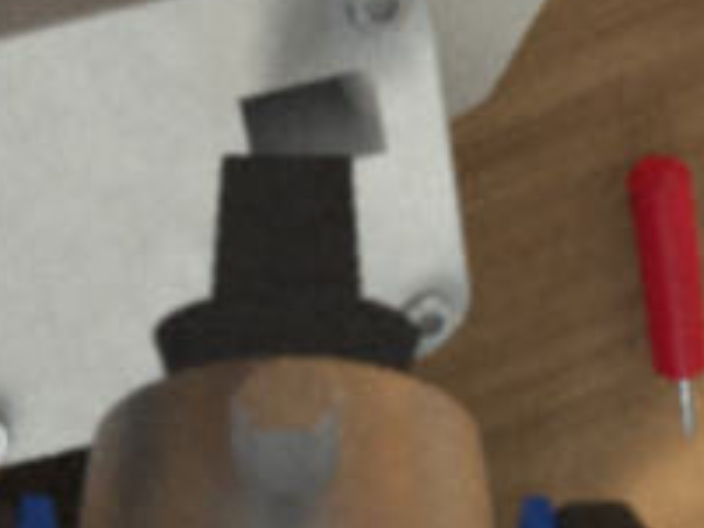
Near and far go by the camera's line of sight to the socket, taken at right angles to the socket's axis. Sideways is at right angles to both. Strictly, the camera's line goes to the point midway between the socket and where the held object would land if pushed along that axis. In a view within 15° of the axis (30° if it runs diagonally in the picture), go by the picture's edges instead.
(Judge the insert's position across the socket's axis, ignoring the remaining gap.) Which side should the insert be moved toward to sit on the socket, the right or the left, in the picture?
right

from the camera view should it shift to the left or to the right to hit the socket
to the right

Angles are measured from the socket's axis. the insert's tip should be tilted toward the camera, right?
no

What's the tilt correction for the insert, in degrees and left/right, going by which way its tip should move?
15° left

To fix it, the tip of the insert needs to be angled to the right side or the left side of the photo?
It needs to be angled to the left side.

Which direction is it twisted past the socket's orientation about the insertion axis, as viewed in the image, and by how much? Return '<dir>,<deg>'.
clockwise,9

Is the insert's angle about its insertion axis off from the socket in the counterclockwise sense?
No.

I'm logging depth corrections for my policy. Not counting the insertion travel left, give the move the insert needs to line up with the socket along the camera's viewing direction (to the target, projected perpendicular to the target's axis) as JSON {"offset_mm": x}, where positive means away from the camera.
{"offset_mm": -1}

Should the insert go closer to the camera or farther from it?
Closer
